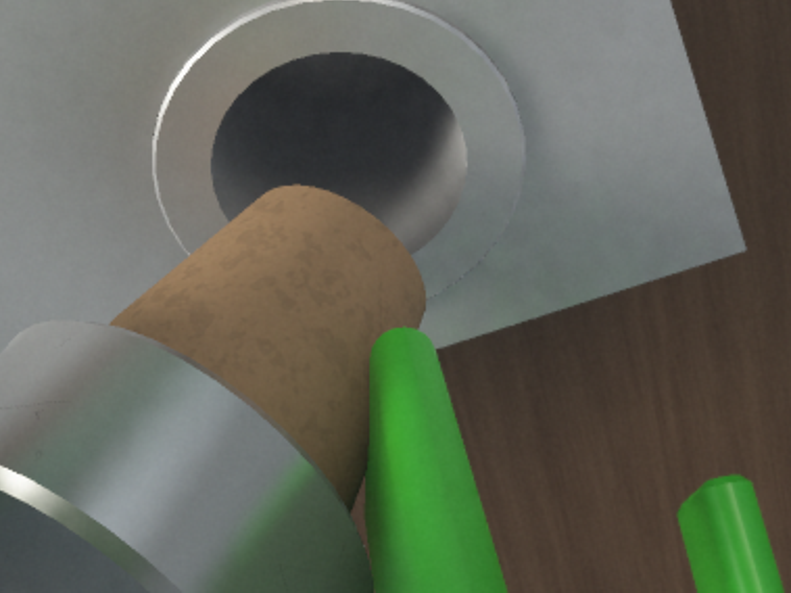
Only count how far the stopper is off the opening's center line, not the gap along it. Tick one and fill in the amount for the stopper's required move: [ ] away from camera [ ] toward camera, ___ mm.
Toward camera, 5.2 mm

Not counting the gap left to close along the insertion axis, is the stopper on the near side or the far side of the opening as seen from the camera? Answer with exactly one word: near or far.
far

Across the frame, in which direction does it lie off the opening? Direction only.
left

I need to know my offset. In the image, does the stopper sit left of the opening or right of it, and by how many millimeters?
Left of it, 0.8 mm

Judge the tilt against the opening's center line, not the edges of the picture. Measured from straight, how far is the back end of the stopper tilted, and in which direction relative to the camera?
13.3°, away from the camera

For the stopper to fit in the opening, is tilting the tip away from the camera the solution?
Yes

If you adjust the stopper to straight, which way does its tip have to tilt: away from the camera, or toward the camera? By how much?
Away from the camera, 13.3 degrees

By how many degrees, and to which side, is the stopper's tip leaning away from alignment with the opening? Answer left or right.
30.6 degrees, right

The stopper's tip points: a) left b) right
b
